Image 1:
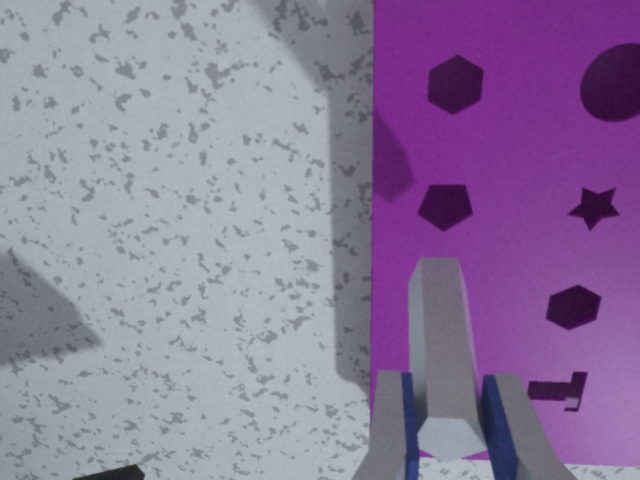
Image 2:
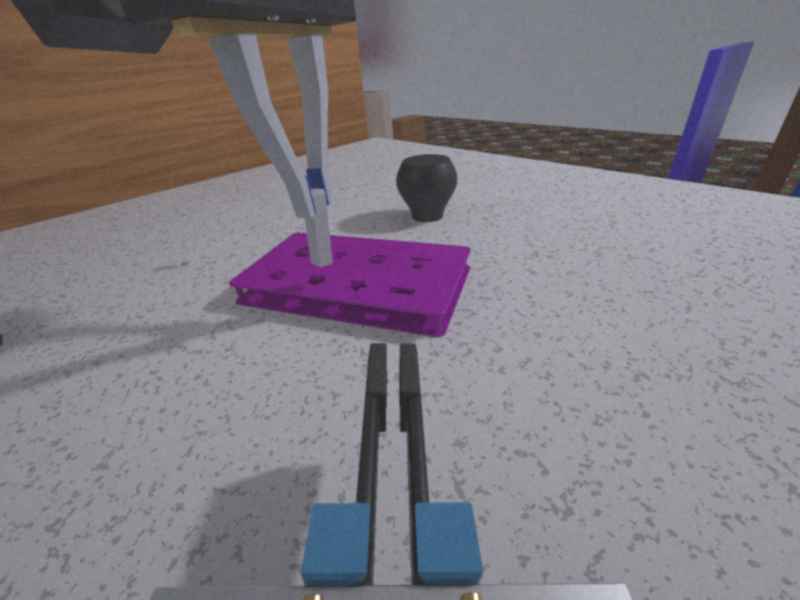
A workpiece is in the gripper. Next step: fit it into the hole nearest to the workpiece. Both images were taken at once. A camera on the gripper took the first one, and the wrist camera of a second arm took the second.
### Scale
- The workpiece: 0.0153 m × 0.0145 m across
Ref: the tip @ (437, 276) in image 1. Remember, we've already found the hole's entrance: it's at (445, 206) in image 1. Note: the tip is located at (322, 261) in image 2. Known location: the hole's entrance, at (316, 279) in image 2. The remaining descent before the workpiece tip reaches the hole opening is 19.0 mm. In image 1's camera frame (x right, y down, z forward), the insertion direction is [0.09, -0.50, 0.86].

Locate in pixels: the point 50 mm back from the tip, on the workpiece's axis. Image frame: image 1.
(449, 436)
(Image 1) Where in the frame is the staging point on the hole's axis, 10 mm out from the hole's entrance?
(449, 223)
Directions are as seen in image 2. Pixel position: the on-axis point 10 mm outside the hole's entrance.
(313, 268)
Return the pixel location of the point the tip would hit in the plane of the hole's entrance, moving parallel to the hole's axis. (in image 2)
(327, 283)
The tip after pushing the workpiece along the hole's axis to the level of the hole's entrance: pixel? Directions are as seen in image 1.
(432, 241)
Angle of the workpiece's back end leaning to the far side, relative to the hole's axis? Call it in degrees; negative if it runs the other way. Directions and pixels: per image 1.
+5.7
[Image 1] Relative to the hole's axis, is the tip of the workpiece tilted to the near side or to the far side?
near side
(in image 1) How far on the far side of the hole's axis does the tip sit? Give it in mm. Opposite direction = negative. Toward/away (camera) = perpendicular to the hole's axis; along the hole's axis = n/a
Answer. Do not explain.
+11
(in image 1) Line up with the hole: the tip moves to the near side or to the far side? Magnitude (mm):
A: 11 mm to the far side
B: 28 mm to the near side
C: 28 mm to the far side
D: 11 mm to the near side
D
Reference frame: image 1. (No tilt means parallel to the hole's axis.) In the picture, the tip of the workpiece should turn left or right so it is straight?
left
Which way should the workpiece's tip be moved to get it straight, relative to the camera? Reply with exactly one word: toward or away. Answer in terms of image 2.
toward
